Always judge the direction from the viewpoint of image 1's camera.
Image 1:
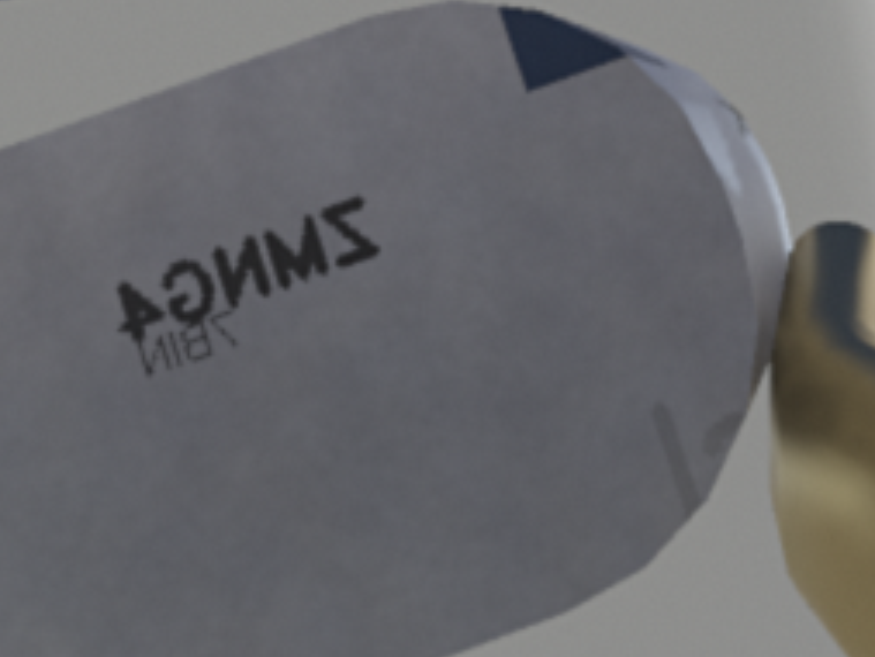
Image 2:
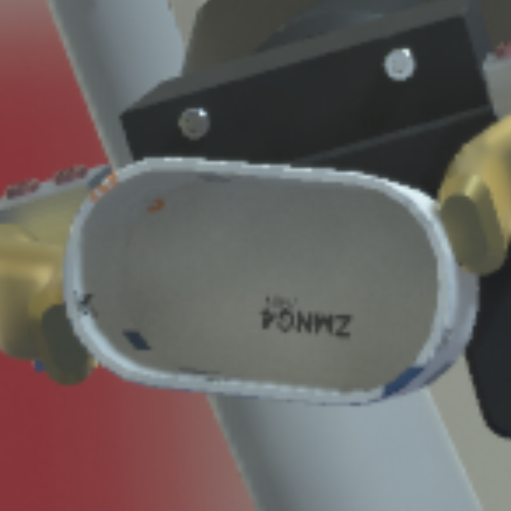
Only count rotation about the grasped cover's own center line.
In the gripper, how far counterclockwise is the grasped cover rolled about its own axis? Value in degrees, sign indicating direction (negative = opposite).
+20
